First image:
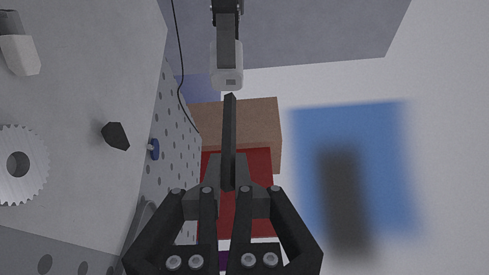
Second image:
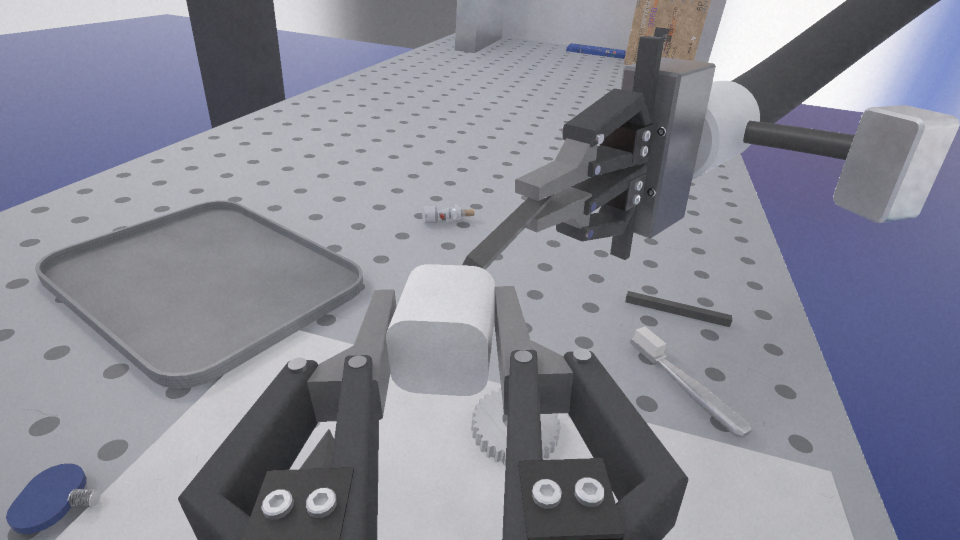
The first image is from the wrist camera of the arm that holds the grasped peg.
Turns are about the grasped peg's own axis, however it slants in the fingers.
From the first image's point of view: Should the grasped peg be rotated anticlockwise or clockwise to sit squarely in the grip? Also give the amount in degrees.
26° clockwise
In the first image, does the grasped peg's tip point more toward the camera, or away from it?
Away
